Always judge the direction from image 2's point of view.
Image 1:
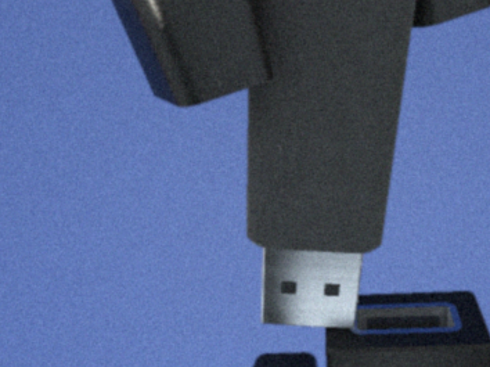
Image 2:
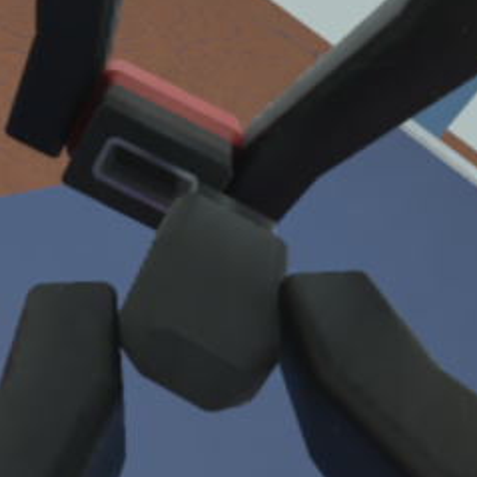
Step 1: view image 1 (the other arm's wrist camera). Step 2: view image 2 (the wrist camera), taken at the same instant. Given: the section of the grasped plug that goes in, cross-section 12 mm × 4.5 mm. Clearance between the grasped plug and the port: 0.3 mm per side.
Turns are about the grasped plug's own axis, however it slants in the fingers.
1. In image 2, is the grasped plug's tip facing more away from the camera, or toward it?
away

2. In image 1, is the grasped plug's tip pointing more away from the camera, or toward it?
away

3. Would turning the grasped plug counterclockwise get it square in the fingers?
yes
